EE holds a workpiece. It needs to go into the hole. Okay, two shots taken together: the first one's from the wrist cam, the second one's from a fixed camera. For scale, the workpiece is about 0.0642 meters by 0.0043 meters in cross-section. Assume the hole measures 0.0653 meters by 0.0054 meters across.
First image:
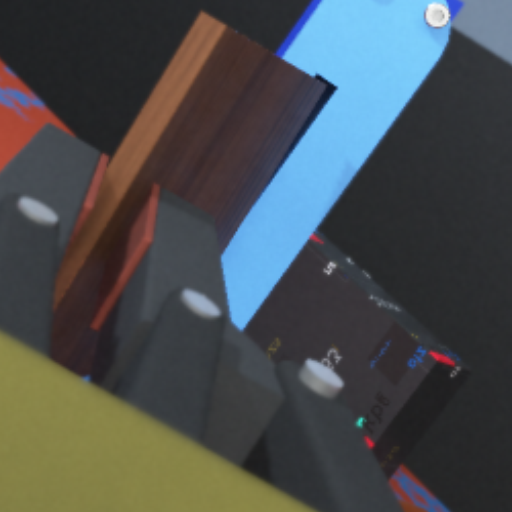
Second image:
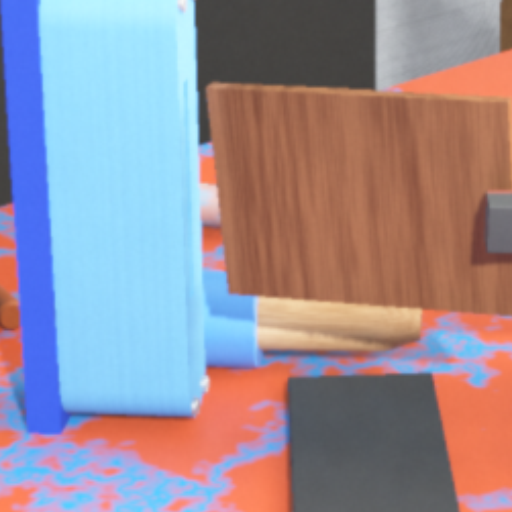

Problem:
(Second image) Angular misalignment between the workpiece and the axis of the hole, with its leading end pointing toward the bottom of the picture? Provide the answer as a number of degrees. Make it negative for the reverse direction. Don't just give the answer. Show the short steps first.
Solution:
Leading end at (219, 190)
50 mm back along its center line: (384, 200)
If it were straight, that would be at (393, 195)
The difference has a component of 5.7 px toward the bottom of the picture
At about 3.52 px/mm, that's 5.7 / 3.52 = 1.6 mm
Its rear end leans asin(1.6 / 50) = 2° that way, so its leading end points toward the top of the picture
Final answer: -2

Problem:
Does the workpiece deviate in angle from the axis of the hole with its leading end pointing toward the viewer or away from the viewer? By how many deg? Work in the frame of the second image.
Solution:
Away, 14 deg

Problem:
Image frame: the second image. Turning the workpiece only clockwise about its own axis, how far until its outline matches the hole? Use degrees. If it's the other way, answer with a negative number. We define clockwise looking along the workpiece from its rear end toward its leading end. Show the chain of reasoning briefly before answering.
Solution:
Across its leading end, its midline runs from (208, 85) to (230, 291)
Matched to the hole, that would run from (211, 83) to (227, 294)
So it's rolled about 4° anticlockwise
Final answer: 4
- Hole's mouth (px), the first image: (239, 204)
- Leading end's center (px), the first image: (237, 211)
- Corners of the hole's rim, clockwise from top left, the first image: (316, 73), (338, 87), (165, 330), (145, 315)
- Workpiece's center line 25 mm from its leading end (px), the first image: (207, 212)
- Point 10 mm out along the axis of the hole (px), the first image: (236, 212)
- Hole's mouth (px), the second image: (189, 189)
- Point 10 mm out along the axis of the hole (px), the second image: (223, 190)
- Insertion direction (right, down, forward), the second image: [-1.00, -0.03, 0.05]
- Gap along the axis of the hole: 8.9 mm
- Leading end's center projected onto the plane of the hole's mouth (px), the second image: (189, 189)
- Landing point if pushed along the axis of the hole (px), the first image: (240, 203)

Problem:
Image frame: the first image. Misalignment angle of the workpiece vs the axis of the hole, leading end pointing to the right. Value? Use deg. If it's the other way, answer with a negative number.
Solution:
10
